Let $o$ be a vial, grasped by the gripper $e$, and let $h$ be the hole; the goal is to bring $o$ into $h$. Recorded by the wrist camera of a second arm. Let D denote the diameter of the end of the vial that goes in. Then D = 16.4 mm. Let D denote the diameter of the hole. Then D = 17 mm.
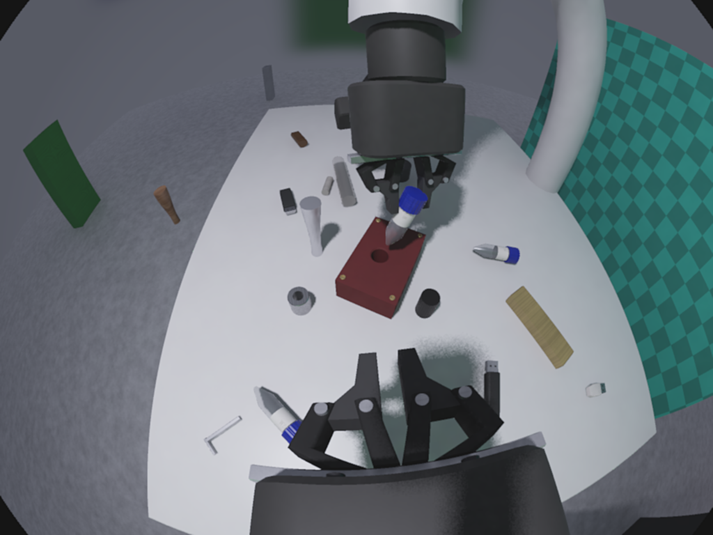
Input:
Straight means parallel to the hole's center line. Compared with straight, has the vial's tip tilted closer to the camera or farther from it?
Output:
Closer to the camera.

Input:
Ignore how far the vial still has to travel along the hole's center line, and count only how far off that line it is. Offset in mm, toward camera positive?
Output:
-2.5 mm

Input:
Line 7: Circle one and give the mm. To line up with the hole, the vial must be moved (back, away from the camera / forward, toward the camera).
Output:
Forward, toward the camera, 2.5 mm

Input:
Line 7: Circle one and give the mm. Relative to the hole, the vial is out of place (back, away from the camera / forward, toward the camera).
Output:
Back, away from the camera, 2.5 mm

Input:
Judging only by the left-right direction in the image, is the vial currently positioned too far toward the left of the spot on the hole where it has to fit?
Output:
No

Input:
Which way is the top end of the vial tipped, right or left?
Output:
It's tipped right.

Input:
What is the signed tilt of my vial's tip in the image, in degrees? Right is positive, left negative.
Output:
-16°

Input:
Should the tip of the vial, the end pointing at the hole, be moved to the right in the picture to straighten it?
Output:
Yes
